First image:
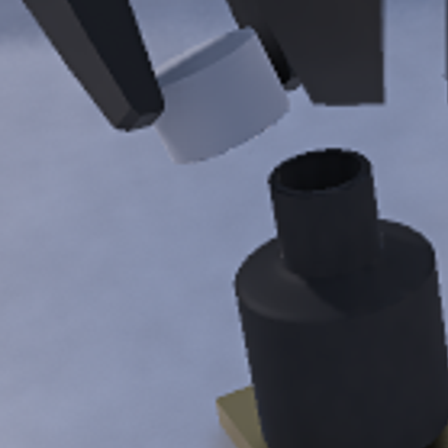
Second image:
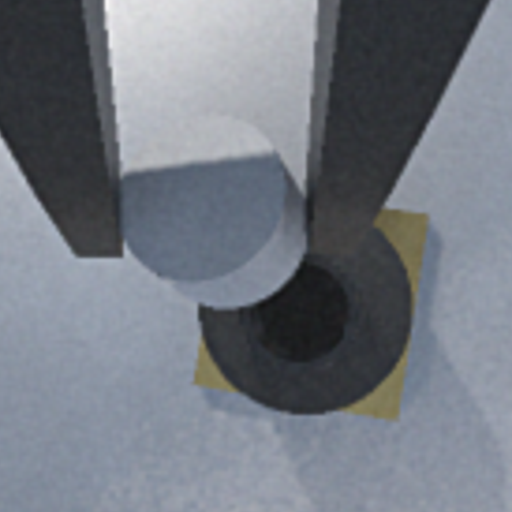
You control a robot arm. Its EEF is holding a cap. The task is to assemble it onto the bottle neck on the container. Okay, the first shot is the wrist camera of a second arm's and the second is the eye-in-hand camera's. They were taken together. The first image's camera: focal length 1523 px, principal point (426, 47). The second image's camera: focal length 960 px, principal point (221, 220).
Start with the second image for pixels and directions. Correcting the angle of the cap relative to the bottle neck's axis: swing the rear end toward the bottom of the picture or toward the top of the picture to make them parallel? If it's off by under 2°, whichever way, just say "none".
Down
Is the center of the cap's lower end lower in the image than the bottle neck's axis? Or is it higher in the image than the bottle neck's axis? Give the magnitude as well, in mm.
14.1 mm higher
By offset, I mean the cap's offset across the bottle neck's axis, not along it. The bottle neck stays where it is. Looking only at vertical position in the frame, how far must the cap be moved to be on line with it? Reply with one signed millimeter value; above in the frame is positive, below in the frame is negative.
-14.1 mm
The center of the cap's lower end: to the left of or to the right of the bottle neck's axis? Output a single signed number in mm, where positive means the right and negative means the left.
-11.0
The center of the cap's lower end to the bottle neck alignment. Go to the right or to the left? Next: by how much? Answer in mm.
11.0 mm right
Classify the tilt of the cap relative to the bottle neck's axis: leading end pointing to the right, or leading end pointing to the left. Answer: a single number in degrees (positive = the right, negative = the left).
10
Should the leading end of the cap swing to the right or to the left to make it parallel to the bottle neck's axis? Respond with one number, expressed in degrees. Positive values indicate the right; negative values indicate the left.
-10
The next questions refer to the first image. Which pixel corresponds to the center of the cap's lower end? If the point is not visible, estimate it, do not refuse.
(232, 131)
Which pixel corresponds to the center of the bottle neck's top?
(319, 171)
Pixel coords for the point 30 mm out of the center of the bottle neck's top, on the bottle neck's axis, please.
(298, 35)
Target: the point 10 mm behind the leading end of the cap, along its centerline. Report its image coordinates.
(210, 89)
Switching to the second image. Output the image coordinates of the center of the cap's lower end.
(231, 230)
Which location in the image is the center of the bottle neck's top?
(299, 312)
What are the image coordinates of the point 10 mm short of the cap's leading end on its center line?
(213, 211)
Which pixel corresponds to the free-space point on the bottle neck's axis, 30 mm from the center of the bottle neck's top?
(290, 321)
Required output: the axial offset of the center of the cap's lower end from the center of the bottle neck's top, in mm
8.8
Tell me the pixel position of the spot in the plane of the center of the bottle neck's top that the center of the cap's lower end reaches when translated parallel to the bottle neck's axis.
(236, 232)
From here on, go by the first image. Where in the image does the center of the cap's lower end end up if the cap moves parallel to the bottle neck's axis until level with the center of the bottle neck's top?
(238, 169)
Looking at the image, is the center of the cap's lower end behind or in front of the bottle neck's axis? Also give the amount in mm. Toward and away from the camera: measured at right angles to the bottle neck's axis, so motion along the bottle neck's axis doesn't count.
7.3 mm behind
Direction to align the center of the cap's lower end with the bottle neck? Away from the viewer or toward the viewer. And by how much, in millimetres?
7.3 mm toward
